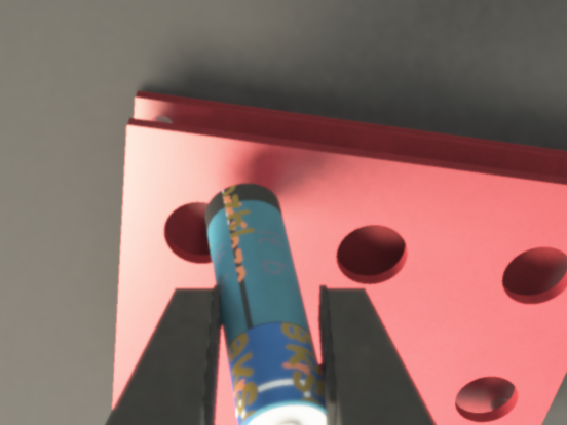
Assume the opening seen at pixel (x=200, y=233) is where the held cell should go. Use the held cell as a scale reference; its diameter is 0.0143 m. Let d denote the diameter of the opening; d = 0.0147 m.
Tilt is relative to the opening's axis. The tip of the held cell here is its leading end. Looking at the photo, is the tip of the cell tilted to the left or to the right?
To the left.
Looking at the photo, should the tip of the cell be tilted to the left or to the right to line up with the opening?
To the right.
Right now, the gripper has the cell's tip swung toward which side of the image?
Left
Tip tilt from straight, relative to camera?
10.6° toward the camera.
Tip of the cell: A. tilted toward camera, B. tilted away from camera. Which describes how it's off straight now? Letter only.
A
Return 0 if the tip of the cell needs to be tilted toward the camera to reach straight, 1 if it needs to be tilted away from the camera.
1
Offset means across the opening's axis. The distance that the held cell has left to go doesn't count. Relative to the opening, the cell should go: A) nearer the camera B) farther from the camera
B
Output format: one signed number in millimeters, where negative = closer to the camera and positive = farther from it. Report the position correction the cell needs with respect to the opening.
11
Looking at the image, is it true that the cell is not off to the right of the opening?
No
